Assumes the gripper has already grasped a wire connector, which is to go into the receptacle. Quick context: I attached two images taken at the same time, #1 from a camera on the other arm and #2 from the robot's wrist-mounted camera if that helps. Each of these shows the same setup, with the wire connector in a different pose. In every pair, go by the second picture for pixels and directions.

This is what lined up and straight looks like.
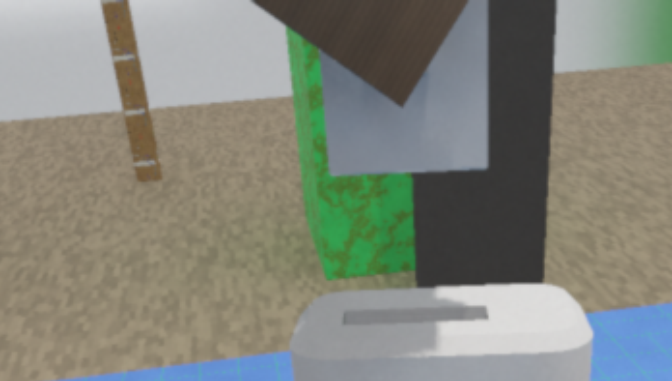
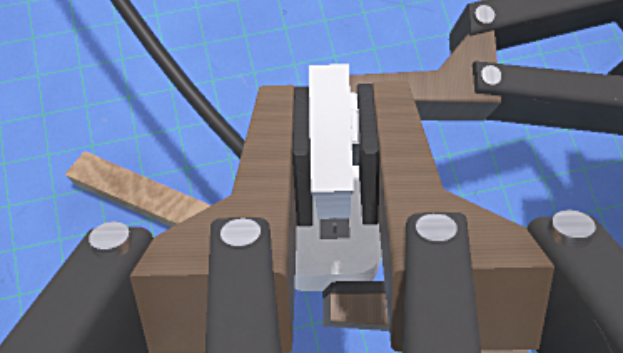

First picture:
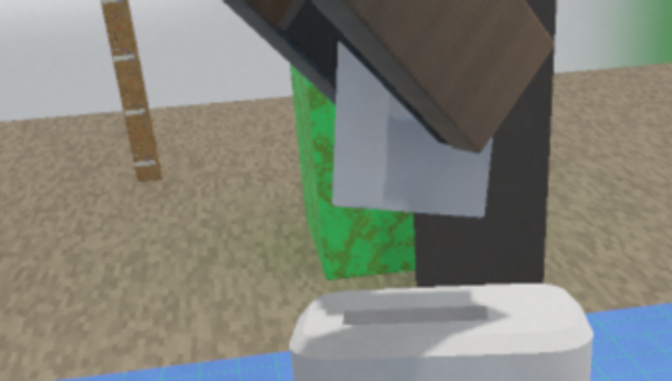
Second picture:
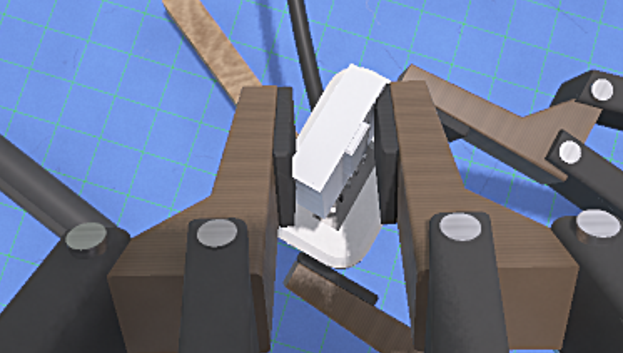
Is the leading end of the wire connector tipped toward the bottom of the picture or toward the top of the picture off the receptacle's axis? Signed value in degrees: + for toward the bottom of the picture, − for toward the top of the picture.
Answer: 8
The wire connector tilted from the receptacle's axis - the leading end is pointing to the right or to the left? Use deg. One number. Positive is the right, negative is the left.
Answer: 0
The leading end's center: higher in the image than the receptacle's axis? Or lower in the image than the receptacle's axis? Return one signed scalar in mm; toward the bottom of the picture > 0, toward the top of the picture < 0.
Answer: -0.9
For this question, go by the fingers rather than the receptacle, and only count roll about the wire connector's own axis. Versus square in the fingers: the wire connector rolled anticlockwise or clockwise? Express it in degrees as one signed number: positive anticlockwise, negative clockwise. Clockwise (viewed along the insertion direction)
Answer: -32
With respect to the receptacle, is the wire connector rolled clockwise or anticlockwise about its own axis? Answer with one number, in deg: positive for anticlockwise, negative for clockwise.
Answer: 0
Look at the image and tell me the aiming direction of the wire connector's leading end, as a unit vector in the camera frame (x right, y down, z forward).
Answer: [0.06, 0.32, 0.94]

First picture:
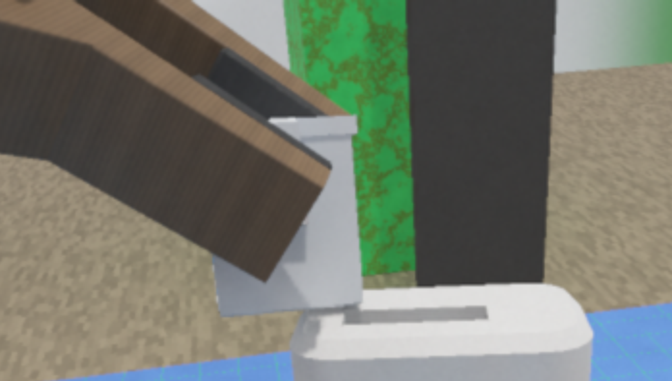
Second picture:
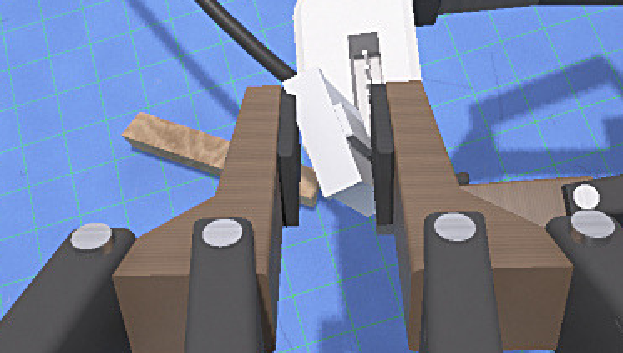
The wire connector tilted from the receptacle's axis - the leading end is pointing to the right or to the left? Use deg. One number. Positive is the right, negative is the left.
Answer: 10
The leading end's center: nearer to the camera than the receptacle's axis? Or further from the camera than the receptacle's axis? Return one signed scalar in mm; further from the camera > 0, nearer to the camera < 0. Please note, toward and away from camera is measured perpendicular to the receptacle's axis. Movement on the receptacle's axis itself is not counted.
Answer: -15.1
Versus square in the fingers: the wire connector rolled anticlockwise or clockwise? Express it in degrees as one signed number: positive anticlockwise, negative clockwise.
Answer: 19
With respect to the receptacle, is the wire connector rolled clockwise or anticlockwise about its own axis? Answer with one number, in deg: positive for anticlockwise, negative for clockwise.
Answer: 15
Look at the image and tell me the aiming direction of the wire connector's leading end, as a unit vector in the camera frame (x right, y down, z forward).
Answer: [0.36, 0.27, 0.89]

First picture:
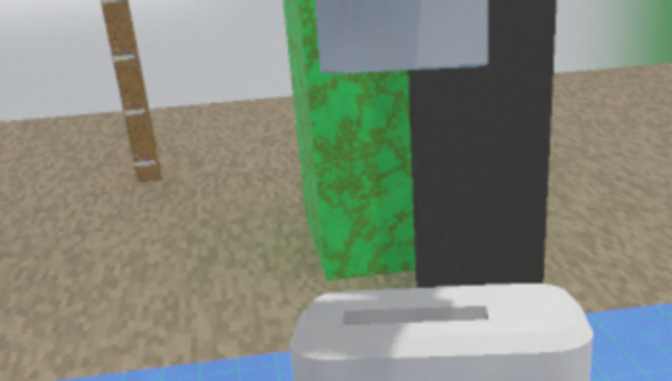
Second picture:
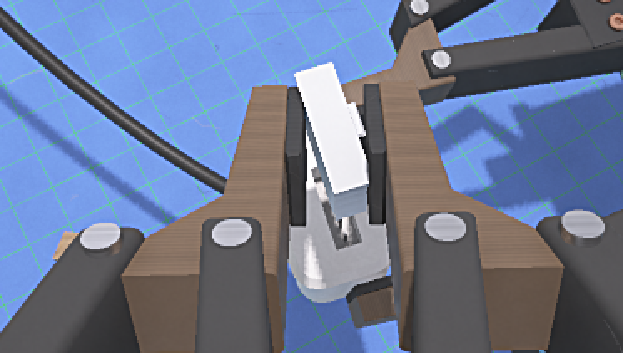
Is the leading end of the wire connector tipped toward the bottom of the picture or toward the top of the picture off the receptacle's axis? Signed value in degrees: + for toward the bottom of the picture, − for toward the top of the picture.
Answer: 0
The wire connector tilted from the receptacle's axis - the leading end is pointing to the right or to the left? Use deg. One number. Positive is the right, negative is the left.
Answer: 0
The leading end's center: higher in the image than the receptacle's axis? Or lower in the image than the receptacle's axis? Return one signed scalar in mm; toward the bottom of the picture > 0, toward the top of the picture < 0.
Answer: 0.0
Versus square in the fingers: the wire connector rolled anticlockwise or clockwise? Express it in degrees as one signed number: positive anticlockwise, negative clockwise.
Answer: 16
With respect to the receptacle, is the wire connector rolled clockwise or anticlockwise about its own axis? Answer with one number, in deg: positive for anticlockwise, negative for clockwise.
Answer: 0
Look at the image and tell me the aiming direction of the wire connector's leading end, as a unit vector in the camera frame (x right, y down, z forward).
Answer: [0.06, 0.32, 0.94]
